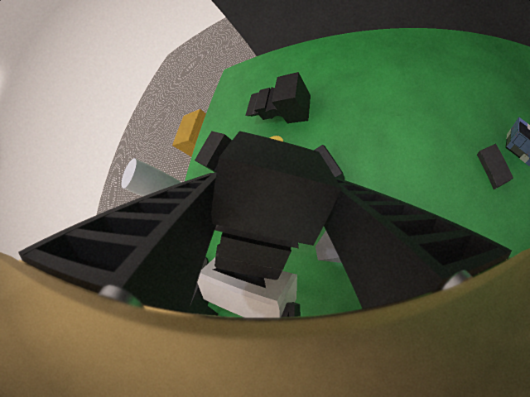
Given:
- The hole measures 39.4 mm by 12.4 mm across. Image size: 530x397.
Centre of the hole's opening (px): (242,272)
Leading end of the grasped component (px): (247,267)
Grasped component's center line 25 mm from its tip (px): (256,237)
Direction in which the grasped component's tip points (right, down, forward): [-0.24, 0.83, 0.50]
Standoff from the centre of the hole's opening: 7 mm
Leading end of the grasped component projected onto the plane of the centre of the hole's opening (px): (248,275)

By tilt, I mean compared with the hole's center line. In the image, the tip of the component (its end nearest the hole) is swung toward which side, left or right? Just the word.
left

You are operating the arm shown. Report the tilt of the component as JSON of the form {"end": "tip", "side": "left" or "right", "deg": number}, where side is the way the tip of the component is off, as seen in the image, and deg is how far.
{"end": "tip", "side": "left", "deg": 16}

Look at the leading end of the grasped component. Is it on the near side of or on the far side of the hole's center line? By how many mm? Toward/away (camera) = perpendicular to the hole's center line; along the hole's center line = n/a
4 mm to the near side

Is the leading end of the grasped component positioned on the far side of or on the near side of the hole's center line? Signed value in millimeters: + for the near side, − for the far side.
4

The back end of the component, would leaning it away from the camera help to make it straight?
Yes

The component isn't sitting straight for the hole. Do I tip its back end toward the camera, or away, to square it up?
Away

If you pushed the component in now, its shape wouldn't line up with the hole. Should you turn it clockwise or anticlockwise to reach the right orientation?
Turn it clockwise.

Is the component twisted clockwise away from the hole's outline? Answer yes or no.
No
